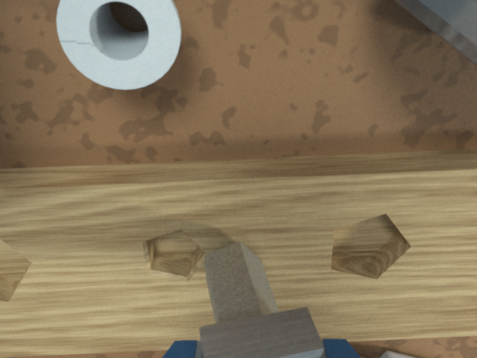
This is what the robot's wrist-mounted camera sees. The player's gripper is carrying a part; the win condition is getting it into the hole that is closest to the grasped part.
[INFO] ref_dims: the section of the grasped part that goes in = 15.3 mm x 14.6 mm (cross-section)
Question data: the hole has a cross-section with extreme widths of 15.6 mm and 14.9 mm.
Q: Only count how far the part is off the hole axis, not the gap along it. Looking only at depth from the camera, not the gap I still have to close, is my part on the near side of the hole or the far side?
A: It's on the near side.
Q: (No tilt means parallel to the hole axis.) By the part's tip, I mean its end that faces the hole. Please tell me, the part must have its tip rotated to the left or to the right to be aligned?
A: To the right.
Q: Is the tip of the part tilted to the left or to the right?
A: The tip is tilted to the left.
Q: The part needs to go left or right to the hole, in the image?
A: Left
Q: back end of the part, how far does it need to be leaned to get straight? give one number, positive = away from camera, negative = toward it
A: -3.6°
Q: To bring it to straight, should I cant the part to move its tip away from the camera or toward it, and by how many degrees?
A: Tip away from the camera, 3.6°
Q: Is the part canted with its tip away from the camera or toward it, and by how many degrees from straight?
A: Tip toward the camera, 3.6°
